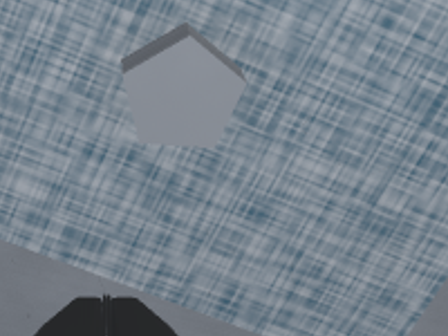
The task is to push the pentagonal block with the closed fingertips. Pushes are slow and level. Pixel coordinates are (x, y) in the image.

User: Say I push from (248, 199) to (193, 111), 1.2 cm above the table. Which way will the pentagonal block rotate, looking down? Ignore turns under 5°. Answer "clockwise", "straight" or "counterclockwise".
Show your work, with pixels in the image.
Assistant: In the image, it goes mostly up.
The center of mass is at (180, 89).
The push's line passes through the center of mass.
Pushing up, through the center of mass, slides it with almost no turn.
Answer: straight
